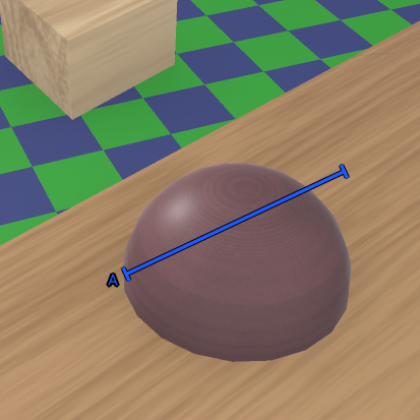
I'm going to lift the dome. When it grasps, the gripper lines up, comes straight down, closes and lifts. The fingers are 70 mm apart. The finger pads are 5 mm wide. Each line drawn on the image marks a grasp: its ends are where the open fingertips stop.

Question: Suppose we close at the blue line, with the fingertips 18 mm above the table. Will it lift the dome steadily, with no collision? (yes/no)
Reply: no
